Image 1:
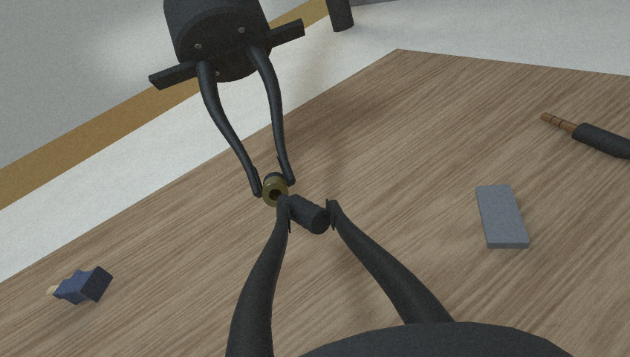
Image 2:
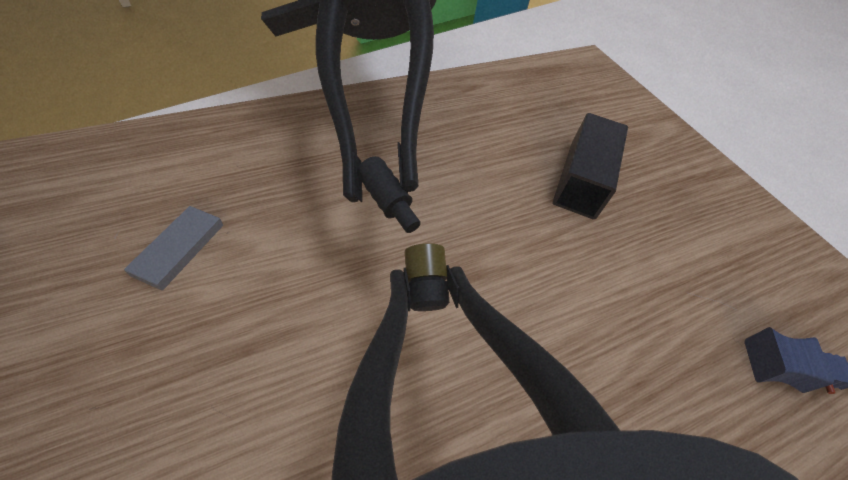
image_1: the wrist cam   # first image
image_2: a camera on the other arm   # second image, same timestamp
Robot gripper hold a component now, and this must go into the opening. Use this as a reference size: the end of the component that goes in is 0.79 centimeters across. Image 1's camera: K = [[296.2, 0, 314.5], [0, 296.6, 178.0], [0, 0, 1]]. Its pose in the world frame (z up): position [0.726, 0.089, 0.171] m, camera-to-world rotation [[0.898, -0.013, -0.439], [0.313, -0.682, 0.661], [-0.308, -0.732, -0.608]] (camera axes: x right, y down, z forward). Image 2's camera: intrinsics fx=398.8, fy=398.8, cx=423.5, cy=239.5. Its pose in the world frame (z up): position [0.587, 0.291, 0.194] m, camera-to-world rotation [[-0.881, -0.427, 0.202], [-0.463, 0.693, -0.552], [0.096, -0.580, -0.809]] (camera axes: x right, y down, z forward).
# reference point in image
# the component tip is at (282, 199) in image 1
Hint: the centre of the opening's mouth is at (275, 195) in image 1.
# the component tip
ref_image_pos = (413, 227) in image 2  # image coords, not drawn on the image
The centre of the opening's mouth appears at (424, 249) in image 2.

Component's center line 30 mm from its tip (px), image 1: (311, 216)
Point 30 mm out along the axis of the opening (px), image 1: (276, 215)
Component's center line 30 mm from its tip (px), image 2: (378, 179)
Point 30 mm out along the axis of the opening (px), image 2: (419, 185)
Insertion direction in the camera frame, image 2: [0.08, 0.95, -0.31]
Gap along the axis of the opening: 10.2 mm
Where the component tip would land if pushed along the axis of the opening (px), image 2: (415, 250)
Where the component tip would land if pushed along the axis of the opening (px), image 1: (281, 193)
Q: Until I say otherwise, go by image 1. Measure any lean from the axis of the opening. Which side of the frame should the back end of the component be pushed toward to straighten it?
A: Left
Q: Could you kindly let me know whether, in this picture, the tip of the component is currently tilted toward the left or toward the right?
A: The tip is tilted toward the left.
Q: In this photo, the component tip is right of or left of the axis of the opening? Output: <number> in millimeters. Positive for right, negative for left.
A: 3.9
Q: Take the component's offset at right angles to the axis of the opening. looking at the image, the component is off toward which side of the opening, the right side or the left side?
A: the right side
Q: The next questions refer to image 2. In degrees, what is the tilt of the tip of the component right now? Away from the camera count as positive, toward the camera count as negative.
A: -8°
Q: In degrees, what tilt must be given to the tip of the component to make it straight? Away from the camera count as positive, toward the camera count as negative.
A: +8°
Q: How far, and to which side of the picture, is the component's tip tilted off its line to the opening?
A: 29° to the right
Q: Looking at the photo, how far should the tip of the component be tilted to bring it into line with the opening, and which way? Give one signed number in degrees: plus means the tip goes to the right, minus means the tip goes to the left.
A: -29°
